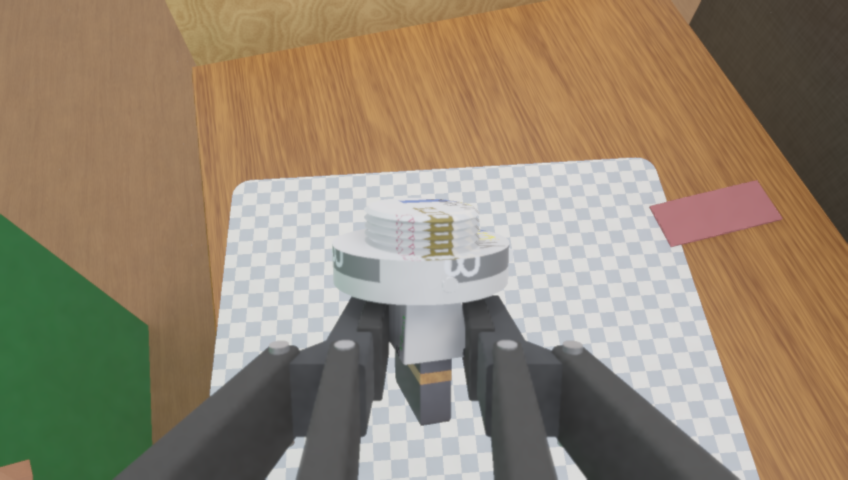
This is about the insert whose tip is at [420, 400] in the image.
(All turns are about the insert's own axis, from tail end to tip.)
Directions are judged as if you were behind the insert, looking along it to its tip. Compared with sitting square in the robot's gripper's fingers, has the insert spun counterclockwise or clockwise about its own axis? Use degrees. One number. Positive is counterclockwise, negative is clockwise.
17
